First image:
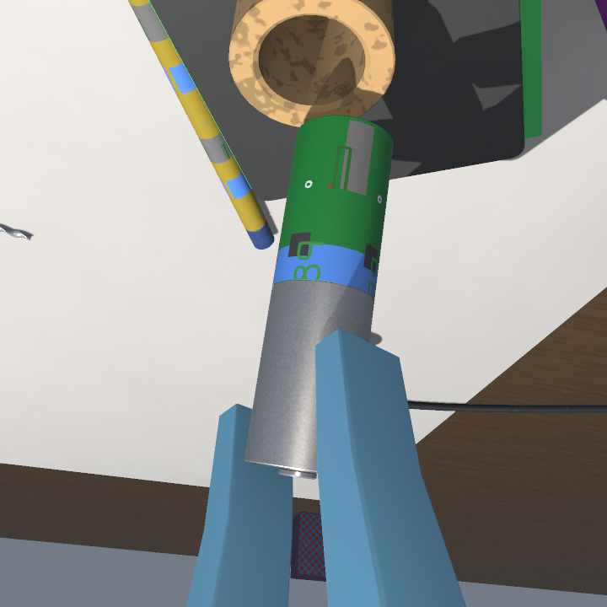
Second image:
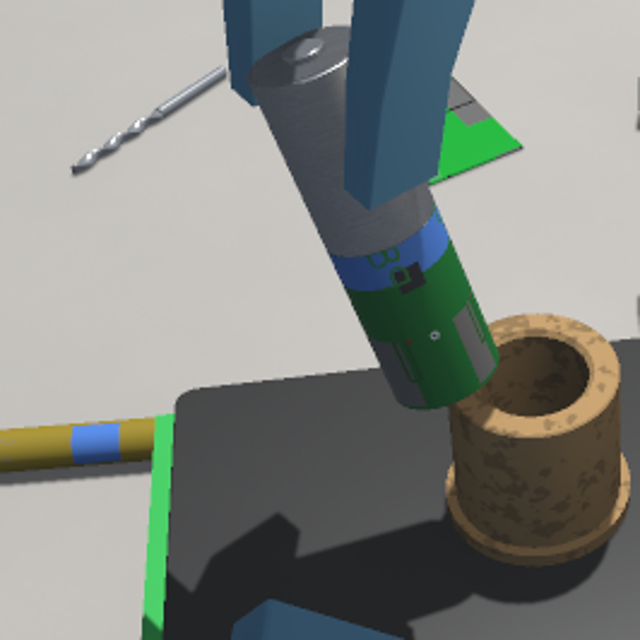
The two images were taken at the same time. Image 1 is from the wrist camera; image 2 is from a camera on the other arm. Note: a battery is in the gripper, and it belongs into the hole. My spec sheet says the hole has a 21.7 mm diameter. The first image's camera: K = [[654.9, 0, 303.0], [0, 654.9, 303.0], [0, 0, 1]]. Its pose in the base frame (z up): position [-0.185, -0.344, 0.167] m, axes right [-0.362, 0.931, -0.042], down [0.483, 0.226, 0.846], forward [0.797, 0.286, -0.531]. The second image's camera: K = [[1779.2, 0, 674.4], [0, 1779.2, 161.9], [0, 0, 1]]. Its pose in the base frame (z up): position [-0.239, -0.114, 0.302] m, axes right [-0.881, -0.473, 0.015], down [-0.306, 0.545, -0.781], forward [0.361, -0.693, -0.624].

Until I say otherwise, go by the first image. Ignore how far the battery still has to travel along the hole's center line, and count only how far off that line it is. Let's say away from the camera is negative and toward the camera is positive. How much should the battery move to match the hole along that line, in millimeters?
+14.9 mm
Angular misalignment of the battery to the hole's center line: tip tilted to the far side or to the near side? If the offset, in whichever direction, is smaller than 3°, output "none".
near side
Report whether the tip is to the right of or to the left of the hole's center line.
right
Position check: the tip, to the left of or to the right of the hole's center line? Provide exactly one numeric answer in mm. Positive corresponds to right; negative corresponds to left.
7.5
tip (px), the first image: (345, 139)
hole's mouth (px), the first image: (311, 66)
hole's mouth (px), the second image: (533, 371)
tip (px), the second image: (447, 374)
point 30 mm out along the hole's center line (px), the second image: (527, 255)
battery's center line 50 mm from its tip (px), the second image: (348, 153)
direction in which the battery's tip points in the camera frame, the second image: [0.28, 0.83, 0.48]
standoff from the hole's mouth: 4.8 mm
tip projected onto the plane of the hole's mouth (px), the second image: (448, 392)
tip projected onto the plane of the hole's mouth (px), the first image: (345, 124)
